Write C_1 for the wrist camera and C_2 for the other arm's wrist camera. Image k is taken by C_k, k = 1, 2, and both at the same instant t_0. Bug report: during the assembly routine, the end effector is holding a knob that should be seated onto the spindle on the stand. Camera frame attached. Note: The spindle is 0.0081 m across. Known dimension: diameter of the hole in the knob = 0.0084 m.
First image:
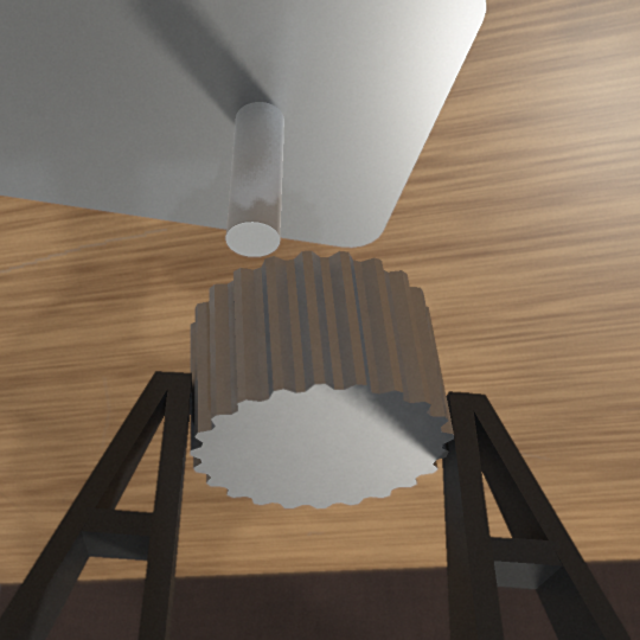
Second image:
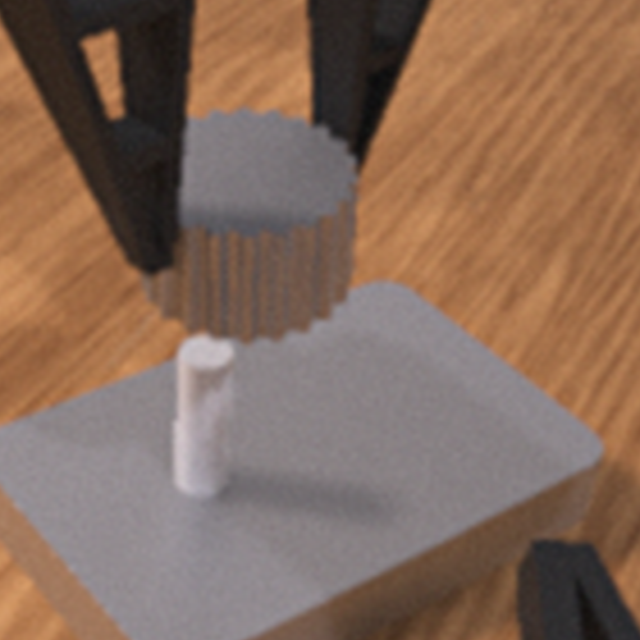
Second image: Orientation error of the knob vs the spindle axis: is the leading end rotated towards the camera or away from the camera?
away
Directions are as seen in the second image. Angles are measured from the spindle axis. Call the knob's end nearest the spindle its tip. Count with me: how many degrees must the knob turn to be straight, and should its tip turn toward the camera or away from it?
5 degrees, toward the camera.
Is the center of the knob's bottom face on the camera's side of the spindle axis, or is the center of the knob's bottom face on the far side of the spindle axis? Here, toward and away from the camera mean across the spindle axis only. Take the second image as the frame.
camera's side
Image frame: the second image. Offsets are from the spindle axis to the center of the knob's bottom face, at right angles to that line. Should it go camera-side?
No.
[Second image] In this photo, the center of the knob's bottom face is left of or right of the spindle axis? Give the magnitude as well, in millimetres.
5 mm right
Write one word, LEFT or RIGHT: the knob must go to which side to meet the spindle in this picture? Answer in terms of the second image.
LEFT
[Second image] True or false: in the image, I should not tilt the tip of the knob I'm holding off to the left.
False
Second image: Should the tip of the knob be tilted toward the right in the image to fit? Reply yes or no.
no
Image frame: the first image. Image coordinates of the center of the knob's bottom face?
(308, 327)
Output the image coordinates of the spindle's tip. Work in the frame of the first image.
(252, 239)
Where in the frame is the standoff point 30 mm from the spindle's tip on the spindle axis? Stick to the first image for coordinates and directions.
(242, 416)
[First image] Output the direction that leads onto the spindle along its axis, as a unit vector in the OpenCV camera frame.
[0.06, -0.82, 0.57]
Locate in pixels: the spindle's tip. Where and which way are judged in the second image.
(206, 351)
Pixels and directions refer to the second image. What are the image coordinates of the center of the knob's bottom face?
(245, 273)
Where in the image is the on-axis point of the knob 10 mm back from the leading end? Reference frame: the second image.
(246, 212)
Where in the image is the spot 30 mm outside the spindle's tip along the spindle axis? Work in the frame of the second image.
(213, 180)
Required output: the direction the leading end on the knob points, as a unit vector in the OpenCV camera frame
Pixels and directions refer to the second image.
[0.06, 0.72, 0.69]
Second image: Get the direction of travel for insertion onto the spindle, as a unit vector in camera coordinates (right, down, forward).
[0.01, 0.77, 0.64]
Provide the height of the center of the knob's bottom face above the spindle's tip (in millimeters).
25
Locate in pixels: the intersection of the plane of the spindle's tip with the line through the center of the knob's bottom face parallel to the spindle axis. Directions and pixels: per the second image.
(237, 418)
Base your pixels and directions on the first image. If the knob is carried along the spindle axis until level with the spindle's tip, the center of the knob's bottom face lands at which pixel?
(310, 175)
